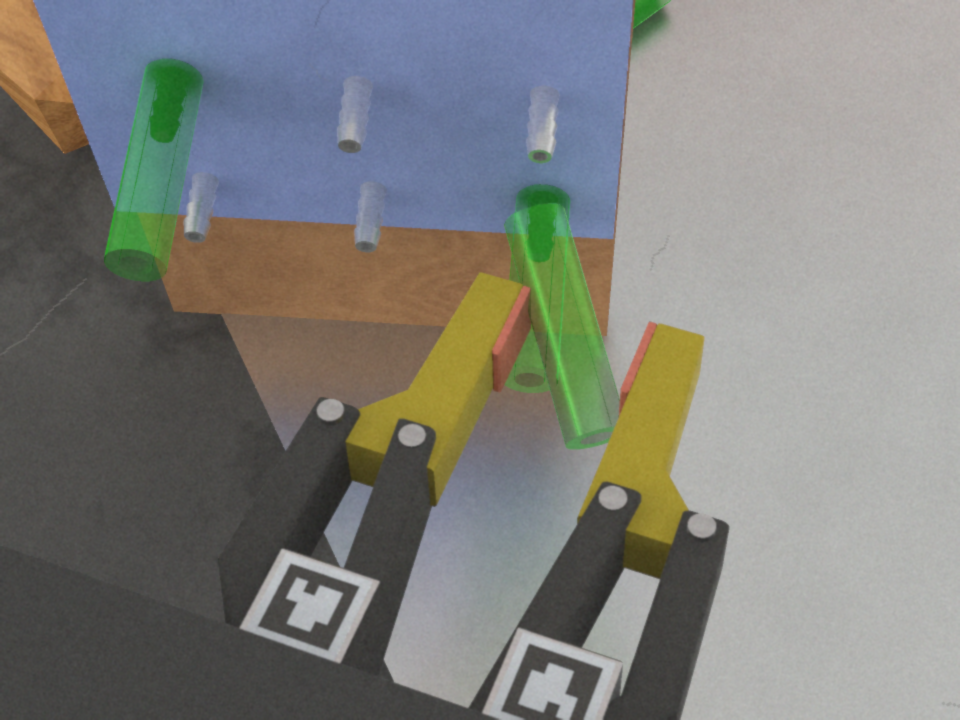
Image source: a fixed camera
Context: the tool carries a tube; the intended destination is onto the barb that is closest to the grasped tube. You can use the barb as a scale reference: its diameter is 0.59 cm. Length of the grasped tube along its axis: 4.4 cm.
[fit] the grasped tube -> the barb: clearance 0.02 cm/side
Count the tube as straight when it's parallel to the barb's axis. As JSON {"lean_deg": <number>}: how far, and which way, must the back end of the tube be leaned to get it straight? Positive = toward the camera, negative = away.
{"lean_deg": 10}

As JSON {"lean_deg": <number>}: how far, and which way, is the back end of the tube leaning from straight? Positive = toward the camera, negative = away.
{"lean_deg": -10}

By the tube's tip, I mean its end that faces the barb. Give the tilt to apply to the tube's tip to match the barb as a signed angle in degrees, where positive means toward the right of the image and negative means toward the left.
+19°

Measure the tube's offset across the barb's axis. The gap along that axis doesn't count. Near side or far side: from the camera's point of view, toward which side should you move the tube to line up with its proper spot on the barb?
Far side

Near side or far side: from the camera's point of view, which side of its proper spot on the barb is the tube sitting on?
Near side

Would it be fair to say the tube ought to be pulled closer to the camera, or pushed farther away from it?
pushed
